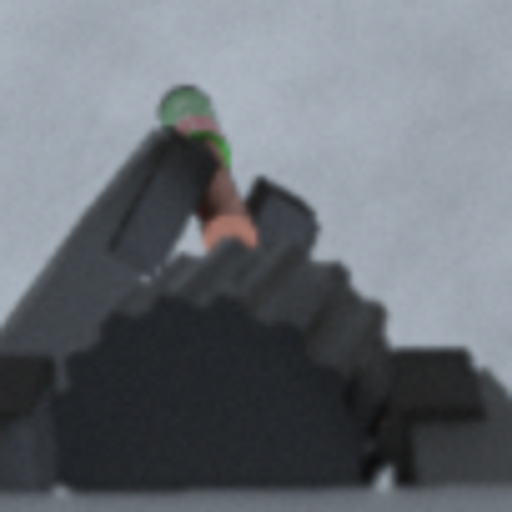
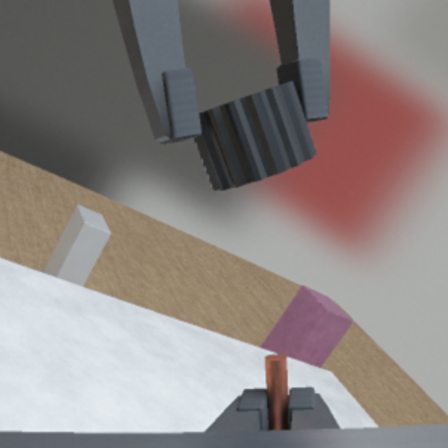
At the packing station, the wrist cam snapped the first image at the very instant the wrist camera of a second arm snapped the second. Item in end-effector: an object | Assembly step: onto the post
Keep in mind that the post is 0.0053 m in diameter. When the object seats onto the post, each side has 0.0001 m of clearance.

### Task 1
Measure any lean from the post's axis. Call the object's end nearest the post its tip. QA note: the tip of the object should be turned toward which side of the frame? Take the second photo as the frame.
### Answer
Left
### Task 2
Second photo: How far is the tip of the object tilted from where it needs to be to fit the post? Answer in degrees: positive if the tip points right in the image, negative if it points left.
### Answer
+17°
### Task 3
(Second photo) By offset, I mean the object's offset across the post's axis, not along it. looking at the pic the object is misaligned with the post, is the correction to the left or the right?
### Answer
to the right
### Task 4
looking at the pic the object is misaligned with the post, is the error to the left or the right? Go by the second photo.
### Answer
to the left
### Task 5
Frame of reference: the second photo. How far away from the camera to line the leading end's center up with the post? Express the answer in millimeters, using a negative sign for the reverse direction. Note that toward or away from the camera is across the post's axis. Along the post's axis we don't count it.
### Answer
1
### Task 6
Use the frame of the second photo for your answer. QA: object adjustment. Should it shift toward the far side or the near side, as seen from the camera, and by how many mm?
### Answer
Far side, 1 mm
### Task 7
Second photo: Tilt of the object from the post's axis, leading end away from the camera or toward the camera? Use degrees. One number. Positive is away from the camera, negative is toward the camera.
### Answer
9
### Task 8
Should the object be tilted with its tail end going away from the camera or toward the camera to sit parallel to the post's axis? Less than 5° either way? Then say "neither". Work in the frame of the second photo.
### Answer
Away
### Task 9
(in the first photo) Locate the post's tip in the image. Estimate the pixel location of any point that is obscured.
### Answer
(229, 240)
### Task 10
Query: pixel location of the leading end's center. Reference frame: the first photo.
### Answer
(260, 382)
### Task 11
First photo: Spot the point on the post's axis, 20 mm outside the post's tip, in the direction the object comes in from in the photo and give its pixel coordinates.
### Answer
(248, 293)
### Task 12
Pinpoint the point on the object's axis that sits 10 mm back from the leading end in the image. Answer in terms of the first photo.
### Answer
(228, 423)
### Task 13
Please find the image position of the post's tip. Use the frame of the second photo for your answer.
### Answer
(275, 357)
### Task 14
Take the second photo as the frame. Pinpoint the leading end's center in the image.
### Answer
(264, 170)
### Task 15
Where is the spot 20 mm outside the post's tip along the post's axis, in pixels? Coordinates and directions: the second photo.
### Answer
(271, 274)
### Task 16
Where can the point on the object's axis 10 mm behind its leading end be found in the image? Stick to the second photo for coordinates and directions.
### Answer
(249, 129)
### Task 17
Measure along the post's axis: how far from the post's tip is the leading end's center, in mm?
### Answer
44 mm
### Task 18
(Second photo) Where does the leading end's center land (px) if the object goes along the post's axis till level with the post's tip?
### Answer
(272, 359)
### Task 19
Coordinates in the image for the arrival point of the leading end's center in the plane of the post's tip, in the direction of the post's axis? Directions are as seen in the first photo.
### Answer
(217, 248)
